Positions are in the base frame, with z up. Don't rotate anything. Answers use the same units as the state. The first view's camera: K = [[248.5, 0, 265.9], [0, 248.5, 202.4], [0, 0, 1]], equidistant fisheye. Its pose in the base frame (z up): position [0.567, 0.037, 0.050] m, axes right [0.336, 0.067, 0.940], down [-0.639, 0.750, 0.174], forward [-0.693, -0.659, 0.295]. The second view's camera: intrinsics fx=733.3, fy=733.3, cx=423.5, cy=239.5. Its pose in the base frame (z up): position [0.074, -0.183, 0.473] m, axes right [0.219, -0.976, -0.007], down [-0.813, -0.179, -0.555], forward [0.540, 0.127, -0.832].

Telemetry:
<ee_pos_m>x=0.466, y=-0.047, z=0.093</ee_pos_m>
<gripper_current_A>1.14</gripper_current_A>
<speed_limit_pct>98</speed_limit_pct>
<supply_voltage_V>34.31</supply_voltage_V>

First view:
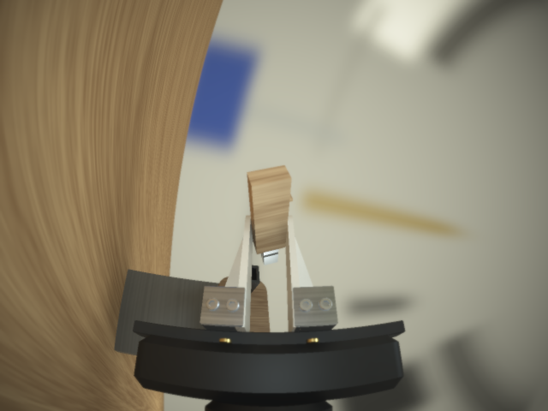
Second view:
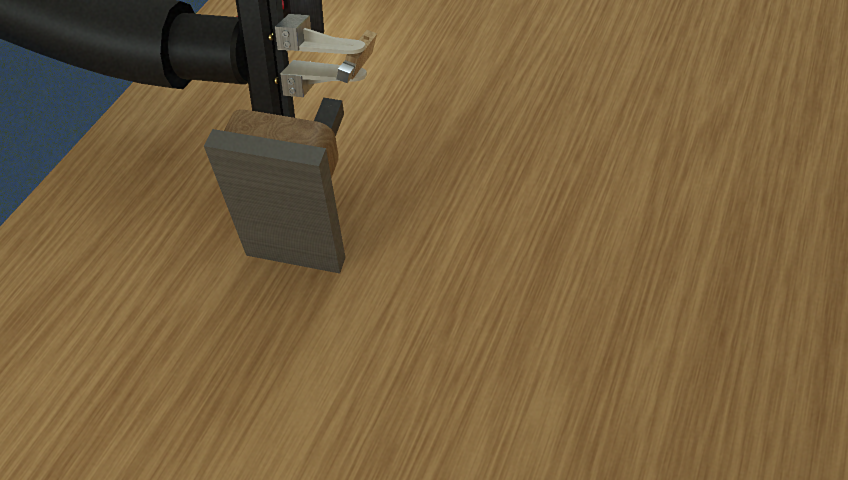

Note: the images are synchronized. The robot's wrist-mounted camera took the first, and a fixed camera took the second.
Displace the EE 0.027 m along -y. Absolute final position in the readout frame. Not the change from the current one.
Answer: x=0.466, y=-0.074, z=0.093
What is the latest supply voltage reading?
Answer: 34.31 V
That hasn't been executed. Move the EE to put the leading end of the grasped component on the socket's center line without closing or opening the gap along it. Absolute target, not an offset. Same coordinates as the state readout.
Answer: x=0.466, y=-0.047, z=0.088
